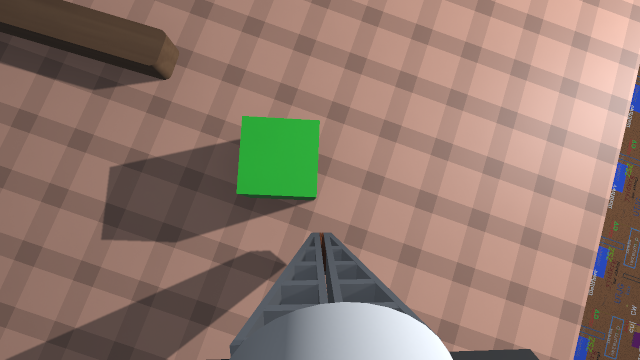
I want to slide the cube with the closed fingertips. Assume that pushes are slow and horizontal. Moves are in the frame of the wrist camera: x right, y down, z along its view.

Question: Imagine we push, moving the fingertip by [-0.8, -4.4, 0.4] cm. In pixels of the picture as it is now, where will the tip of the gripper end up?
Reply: [307, 165]

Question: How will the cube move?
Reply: It slides, and turns counterclockwise by about 30° (seen from above).
